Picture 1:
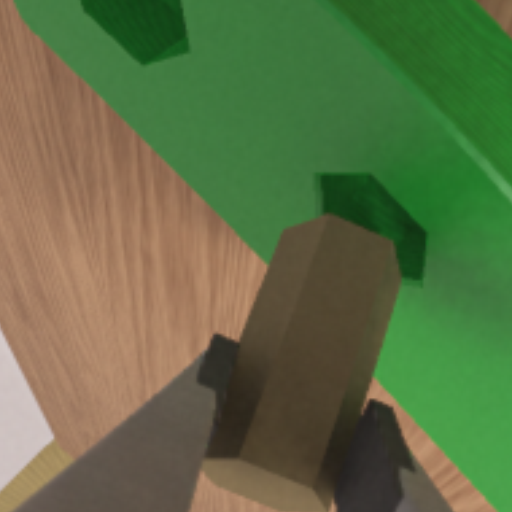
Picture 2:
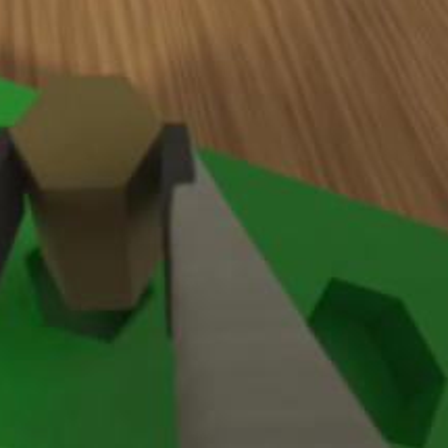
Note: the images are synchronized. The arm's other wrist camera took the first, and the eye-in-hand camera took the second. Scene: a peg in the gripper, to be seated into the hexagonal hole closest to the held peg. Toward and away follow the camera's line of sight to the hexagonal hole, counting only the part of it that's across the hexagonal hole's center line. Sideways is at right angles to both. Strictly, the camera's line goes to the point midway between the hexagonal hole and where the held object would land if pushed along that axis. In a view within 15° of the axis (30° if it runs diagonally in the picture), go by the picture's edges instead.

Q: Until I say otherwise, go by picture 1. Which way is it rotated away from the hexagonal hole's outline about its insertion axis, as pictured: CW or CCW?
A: CCW

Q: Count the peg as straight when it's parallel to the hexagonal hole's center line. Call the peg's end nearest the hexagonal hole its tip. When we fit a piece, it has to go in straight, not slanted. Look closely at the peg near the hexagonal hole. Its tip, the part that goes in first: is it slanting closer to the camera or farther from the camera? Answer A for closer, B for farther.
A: B

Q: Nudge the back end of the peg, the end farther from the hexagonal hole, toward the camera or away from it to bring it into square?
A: Away from it

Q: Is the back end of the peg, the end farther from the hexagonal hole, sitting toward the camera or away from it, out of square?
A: Toward the camera

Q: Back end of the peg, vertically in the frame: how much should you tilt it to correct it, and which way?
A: 22°, up

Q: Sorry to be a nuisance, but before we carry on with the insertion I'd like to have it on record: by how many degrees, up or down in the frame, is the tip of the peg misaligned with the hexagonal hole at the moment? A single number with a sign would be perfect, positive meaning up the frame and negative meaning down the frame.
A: +22°

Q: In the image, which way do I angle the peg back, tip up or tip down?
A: Tip down
